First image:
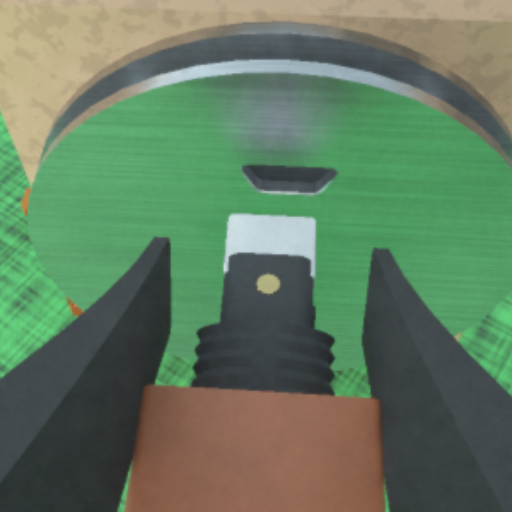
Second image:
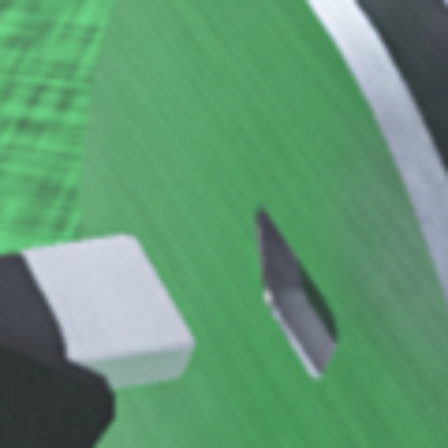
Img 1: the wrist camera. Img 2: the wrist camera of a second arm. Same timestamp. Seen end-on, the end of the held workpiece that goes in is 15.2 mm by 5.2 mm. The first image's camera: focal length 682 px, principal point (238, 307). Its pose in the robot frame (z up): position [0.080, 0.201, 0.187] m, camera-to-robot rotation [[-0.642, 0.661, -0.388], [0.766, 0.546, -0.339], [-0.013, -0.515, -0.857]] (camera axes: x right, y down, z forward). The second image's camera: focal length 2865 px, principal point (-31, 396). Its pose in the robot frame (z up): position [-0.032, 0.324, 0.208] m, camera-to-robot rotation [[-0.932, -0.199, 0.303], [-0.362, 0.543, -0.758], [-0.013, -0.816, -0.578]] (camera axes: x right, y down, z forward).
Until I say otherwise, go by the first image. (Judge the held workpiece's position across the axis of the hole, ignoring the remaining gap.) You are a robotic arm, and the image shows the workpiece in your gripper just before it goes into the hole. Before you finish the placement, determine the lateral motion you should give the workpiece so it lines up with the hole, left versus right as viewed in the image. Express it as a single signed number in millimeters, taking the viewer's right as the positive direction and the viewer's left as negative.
+2.5 mm
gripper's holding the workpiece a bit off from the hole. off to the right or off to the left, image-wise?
to the left
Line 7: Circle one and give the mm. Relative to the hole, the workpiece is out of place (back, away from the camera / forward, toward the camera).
Back, away from the camera, 1.3 mm
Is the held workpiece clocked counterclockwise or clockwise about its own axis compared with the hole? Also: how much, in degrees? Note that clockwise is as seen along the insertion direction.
0°
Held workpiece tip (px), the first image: (272, 224)
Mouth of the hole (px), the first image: (288, 180)
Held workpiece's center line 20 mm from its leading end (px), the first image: (266, 322)
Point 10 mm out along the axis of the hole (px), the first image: (286, 223)
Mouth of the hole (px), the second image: (292, 298)
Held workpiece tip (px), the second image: (162, 314)
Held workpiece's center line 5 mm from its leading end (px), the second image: (96, 324)
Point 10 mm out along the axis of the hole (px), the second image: (162, 319)
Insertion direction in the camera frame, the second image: [0.97, -0.16, 0.20]
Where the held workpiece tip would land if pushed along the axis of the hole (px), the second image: (280, 295)
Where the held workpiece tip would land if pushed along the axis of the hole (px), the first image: (274, 184)
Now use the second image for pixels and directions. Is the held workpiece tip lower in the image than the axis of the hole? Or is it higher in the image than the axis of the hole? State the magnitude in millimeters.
0.4 mm higher
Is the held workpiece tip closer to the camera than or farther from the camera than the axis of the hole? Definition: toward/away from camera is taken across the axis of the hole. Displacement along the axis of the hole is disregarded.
Farther
